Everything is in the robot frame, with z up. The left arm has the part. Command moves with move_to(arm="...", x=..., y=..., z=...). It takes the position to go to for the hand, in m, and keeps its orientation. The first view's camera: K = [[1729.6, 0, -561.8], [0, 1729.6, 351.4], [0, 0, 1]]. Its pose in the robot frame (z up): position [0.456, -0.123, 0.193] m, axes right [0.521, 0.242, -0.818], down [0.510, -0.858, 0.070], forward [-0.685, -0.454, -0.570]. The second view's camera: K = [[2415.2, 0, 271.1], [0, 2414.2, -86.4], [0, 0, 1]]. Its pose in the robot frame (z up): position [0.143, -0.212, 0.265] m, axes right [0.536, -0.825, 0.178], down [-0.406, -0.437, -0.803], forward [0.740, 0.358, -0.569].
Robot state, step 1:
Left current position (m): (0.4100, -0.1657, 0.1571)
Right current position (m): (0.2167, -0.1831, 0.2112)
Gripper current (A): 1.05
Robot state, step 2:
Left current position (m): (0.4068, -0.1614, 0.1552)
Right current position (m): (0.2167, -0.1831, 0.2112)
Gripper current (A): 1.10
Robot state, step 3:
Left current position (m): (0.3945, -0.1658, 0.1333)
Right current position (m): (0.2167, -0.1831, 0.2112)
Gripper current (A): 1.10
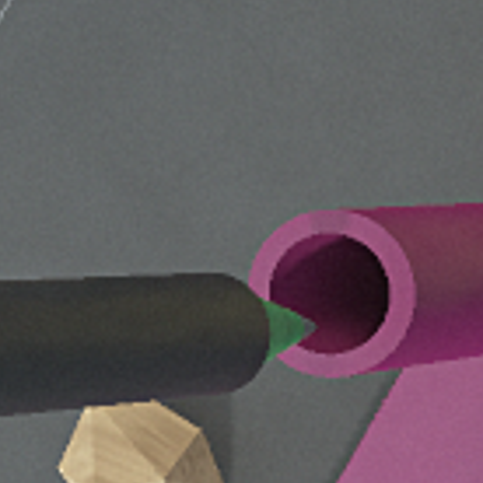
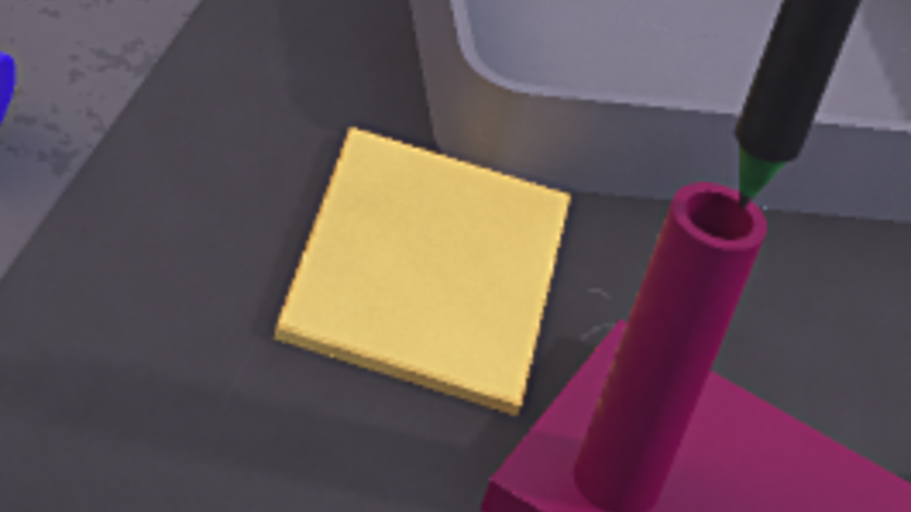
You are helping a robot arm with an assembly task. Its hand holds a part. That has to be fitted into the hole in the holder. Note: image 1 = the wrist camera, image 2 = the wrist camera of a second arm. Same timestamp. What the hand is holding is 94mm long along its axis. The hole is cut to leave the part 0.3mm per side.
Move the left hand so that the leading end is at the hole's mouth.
move_to(arm="left", x=0.3934, y=-0.1636, z=0.1309)
